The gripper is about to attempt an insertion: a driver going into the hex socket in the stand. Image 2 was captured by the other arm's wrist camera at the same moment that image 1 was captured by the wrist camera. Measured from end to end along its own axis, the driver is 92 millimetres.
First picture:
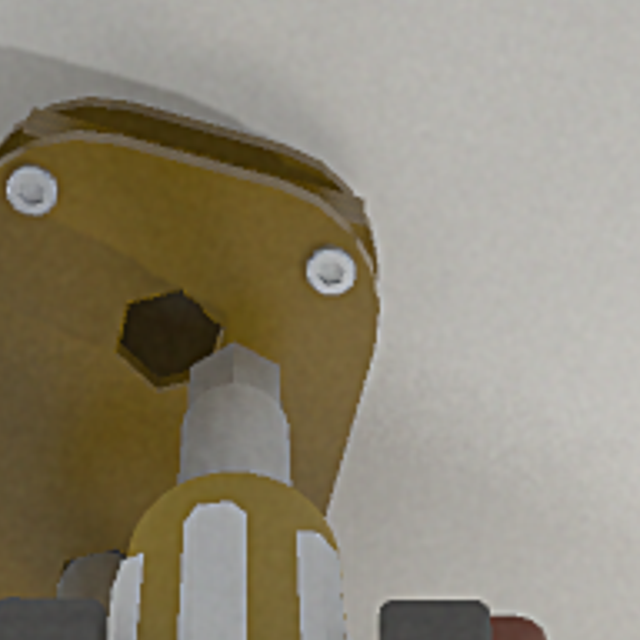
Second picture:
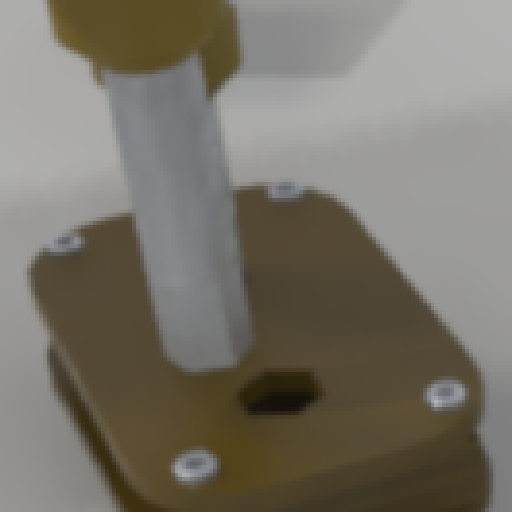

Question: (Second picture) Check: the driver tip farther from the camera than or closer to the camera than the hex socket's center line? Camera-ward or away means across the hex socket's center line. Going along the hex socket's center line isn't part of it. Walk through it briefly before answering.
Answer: The second picture: tip at (211,352), hex socket at (280,390)
The first picture: tip at (235,388), hex socket at (168,341)
Let g be the gap along the axis, d the offset away from the second picture's camera, and s the offset to the right in the second picture
s ≈ -6.1 mm
In the second picture it looks 4.6 mm out along the axis: 0.85 g + 0.53 d + 0.01 s = 4.6
In the first picture it looks 2.7 mm out along the axis: 0.37 g + 0.89 d - 0.26 s = 2.7
Solving: g = 6.3 mm, d = -1.4 mm
So: closer
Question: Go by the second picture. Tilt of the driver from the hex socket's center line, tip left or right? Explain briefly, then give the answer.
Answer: Tip at (211,352)
30 mm back along its center line: (151,72)
If it were straight, that would be at (161,67)
The difference has a component of 10.3 px left
At about 11.42 px/mm, that's 10.3 / 11.42 = 0.9 mm
Its rear end leans asin(0.9 / 30) = 2° that way, so its tip points right
So: right
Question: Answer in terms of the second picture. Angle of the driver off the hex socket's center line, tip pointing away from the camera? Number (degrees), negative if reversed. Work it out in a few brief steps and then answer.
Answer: If it were straight, the driver would be seen about 59° from end-on
It's seen about 58° from end-on
Its rear end leans 59 - 58 = 1° closer to the camera, so its tip points farther from the camera
So: 1
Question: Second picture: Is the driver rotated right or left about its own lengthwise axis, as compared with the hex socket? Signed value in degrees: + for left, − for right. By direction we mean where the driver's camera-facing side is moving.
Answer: -16
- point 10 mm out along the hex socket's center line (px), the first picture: (160,385)
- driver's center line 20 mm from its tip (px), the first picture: (234,483)
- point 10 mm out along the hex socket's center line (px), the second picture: (267,304)
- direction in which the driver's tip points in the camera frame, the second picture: [0.05, 0.78, 0.63]
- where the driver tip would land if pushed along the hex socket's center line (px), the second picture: (220,406)
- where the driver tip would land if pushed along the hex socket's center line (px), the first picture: (239,360)
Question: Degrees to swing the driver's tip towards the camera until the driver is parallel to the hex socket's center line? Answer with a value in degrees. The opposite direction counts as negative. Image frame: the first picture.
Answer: 1
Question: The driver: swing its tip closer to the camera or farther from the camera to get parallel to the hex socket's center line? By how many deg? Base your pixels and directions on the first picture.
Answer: 1° closer
